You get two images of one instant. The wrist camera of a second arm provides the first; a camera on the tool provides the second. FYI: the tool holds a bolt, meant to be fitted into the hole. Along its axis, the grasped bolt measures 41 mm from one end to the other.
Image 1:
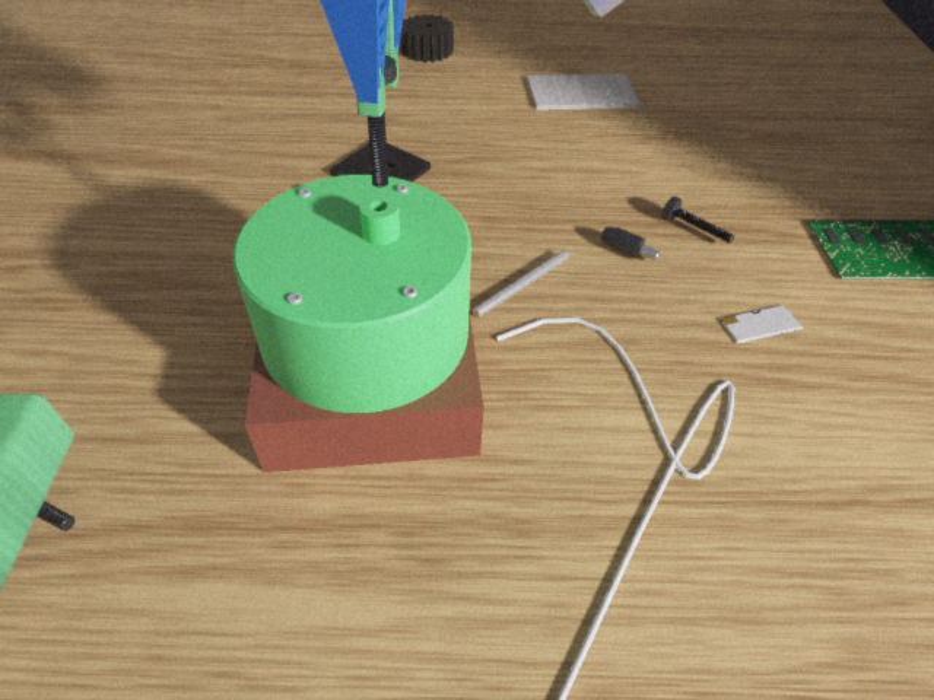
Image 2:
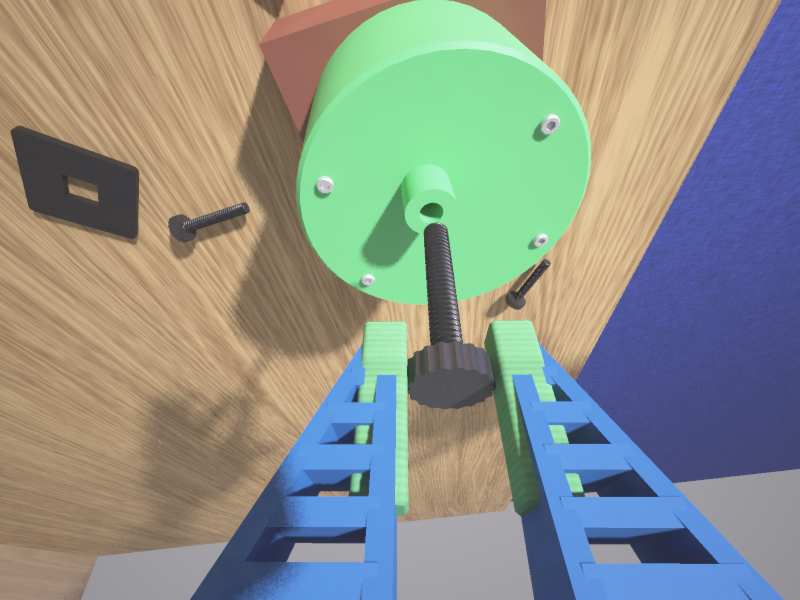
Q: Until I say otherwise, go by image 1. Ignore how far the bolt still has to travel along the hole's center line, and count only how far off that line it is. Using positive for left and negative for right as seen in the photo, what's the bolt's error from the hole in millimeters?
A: -1.2 mm

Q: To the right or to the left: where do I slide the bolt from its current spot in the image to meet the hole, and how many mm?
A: To the left, 1.2 mm

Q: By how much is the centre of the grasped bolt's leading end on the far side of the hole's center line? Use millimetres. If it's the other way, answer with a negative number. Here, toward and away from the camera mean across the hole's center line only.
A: 0.0

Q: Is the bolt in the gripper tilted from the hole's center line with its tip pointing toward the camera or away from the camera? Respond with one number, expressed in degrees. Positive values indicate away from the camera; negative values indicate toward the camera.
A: -5

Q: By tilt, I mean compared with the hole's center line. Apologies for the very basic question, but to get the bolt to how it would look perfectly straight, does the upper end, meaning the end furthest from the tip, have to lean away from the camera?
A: No

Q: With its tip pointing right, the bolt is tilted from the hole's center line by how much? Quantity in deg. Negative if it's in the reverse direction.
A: -1

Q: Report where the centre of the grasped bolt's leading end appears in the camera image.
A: [380, 183]

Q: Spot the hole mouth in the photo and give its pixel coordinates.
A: [379, 205]

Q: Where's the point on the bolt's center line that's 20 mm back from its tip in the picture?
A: [376, 128]

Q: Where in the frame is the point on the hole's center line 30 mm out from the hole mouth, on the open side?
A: [371, 129]

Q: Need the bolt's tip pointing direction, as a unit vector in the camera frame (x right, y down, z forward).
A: [-0.03, 0.72, 0.69]

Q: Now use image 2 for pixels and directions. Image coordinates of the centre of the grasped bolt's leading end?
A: [435, 231]

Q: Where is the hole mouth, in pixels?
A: [431, 213]

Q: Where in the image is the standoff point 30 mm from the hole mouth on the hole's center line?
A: [451, 299]

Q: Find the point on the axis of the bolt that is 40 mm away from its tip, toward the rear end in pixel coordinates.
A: [450, 382]

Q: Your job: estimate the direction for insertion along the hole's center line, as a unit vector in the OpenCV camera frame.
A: [-0.08, -0.75, 0.66]

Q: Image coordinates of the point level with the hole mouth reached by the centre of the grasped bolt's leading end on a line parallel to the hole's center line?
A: [430, 209]

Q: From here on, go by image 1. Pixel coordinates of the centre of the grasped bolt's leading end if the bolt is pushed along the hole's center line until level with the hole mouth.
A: [382, 205]

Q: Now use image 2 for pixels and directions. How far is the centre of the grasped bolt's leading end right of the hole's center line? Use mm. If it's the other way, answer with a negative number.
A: 0.0
